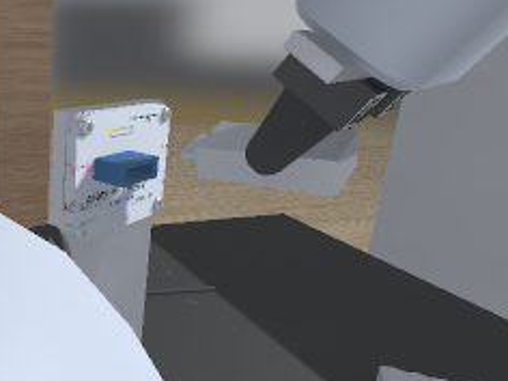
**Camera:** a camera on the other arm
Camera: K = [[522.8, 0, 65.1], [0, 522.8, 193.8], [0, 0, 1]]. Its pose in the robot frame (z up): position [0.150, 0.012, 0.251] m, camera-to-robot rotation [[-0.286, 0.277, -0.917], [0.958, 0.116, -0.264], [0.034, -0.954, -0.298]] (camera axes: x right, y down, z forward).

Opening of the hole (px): (141, 171)
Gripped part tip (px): (191, 147)
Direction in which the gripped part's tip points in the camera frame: [-0.74, -0.15, 0.66]
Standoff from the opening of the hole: 5.3 mm
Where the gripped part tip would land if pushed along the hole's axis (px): (181, 145)
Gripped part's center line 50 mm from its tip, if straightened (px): (296, 167)
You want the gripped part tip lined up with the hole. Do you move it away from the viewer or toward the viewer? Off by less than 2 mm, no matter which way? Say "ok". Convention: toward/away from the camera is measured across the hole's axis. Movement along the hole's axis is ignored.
Toward
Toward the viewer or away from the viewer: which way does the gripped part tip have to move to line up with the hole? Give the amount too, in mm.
Toward, 30.3 mm
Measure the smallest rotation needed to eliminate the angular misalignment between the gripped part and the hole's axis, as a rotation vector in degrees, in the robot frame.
[-4, 2, 0]
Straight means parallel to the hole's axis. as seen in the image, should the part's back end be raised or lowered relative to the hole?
it should be lowered.
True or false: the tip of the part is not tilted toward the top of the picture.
True
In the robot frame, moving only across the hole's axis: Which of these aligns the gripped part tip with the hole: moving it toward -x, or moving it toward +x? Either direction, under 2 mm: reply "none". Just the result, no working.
+x
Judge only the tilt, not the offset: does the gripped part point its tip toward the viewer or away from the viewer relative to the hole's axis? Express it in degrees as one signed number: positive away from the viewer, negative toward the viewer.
1
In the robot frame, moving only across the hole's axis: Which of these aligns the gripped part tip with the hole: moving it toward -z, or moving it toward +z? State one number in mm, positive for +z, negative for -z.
-7.6
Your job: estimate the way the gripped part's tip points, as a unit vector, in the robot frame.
[-0.44, -0.90, -0.08]
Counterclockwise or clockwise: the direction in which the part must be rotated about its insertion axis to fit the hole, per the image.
clockwise
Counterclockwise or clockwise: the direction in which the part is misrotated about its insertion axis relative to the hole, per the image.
counterclockwise
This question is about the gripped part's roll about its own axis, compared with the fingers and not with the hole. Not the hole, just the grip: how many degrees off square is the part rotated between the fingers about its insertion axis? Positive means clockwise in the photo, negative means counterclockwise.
-19°
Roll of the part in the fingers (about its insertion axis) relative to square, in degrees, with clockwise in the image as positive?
-19°
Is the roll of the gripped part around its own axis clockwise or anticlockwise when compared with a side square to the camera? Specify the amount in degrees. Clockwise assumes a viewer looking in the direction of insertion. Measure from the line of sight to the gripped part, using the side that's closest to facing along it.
Anticlockwise, 29 deg
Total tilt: 5 deg
